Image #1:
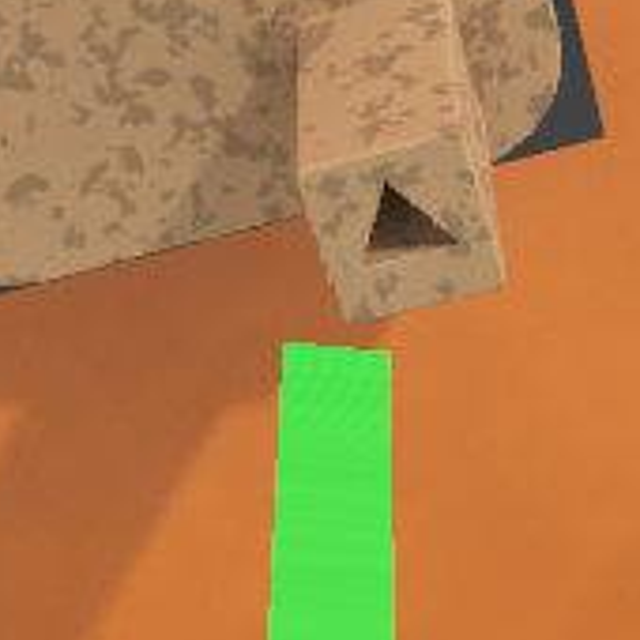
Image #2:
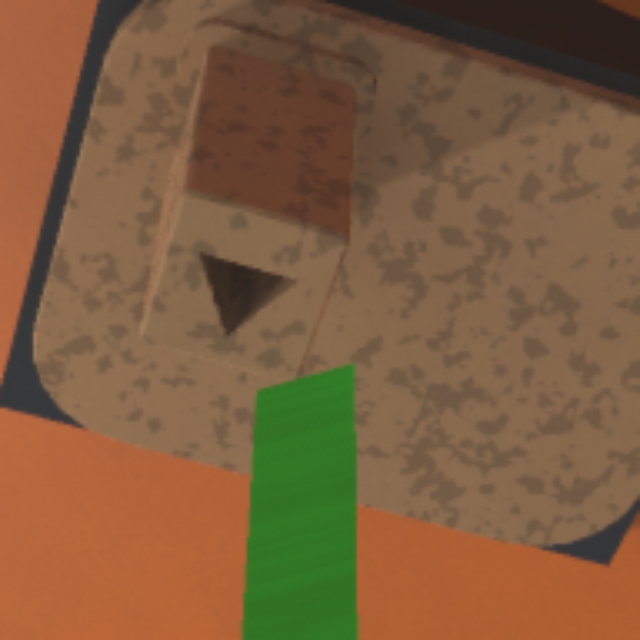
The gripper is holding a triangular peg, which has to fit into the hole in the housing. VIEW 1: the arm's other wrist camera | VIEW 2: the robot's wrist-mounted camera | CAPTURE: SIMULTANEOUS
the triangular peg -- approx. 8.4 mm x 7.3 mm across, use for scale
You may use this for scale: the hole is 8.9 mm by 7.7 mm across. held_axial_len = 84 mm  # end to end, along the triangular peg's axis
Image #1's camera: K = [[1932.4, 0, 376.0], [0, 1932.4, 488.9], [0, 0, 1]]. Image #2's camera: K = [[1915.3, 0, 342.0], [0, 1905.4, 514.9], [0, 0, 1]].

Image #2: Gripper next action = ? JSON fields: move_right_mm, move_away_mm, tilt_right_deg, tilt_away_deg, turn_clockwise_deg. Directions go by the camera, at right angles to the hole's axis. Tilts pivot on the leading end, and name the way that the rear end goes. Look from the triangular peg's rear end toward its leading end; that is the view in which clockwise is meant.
{"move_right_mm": -6.9, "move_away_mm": 0.2, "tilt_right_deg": -1, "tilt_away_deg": 0, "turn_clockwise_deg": 37}
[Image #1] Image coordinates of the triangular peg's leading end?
(332, 369)
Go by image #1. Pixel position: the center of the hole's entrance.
(401, 232)
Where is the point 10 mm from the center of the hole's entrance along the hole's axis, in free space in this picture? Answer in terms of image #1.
(405, 298)
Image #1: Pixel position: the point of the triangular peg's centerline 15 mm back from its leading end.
(330, 490)
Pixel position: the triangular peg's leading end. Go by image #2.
(315, 397)
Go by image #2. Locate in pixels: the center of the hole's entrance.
(242, 291)
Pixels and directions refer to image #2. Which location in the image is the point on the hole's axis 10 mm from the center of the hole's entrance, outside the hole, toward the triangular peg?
(234, 356)
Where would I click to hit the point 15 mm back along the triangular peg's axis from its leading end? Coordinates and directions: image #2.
(313, 514)
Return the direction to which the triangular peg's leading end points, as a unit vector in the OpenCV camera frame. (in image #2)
[0.00, -0.63, 0.77]
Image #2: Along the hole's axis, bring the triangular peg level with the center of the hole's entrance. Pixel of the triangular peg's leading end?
(321, 297)
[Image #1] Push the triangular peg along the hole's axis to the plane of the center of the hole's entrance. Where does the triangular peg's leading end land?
(331, 267)
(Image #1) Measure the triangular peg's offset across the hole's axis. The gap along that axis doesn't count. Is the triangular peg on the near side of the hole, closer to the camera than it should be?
No
